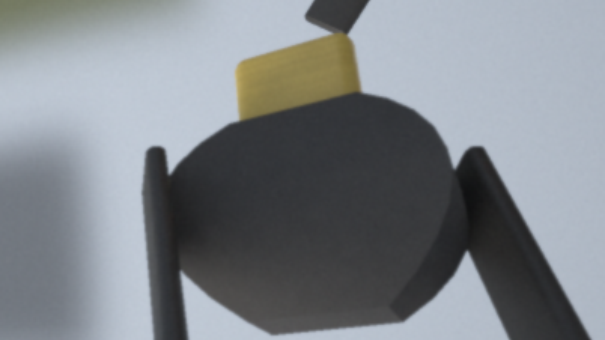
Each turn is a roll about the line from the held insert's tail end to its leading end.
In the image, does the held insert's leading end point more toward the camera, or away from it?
Away
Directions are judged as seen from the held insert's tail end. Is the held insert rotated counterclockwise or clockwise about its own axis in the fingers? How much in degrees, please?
Counterclockwise, 31 deg
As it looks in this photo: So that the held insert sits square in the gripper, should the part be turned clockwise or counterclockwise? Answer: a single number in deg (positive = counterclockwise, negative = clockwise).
-31
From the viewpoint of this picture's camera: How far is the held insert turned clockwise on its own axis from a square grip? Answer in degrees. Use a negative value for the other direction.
-31
